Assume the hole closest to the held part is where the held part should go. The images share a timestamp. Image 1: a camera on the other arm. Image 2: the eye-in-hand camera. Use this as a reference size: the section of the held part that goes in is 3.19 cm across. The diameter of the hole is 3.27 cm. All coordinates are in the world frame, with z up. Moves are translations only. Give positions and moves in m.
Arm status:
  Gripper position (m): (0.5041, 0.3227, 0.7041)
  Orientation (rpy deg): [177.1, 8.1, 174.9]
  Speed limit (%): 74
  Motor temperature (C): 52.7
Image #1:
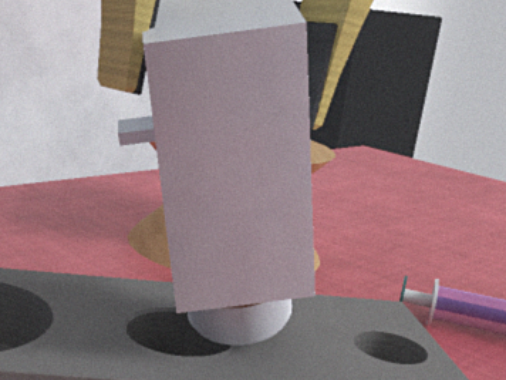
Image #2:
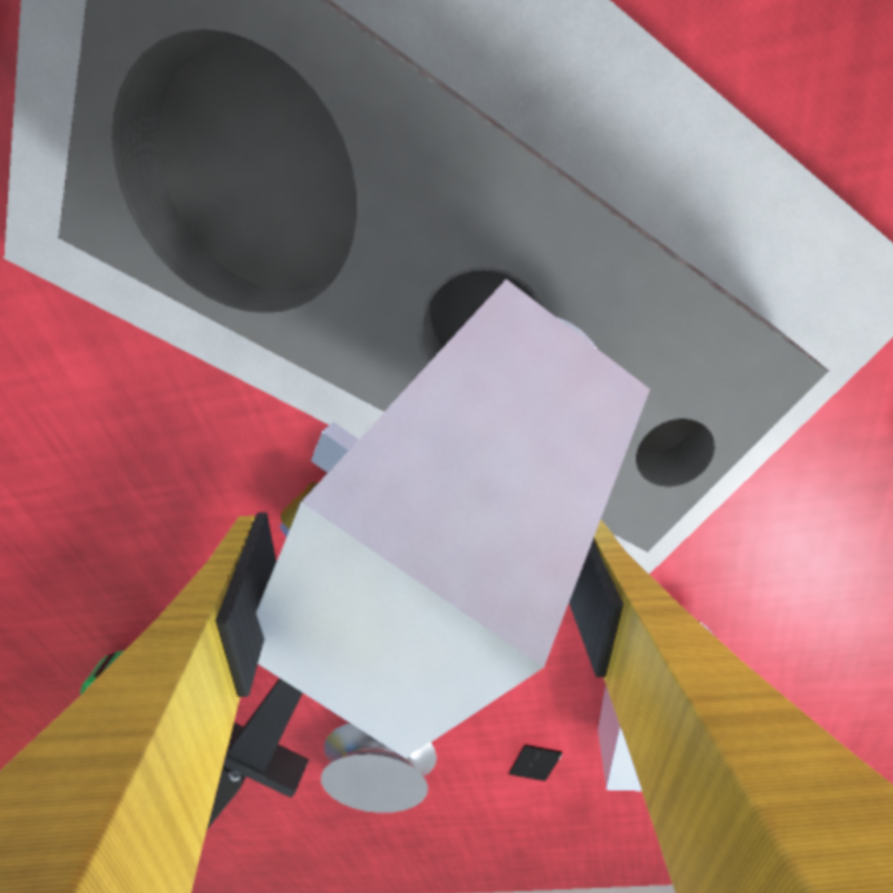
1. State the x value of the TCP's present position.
0.5041
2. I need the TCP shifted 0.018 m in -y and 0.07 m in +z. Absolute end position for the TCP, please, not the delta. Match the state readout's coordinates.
(0.5041, 0.3047, 0.7741)
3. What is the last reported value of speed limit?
74%
